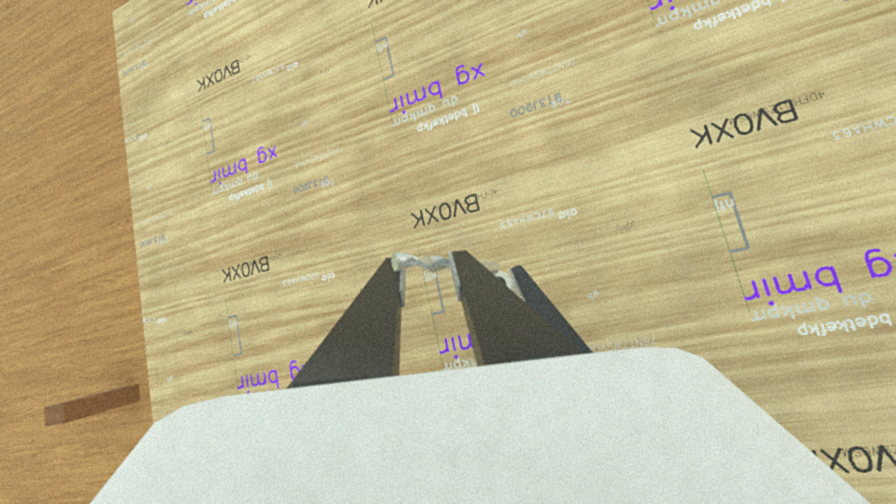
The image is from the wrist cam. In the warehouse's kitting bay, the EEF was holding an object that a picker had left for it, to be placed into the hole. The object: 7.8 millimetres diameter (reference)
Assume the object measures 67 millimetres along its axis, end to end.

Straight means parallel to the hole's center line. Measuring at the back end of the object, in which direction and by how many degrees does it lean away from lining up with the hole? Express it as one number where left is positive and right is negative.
+23.6°
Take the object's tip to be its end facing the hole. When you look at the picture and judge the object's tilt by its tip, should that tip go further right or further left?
The tip should go further left.
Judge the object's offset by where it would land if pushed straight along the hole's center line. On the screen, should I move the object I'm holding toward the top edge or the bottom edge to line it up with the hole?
bottom
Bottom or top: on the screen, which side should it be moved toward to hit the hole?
bottom
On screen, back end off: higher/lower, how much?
Lower, 1.7°
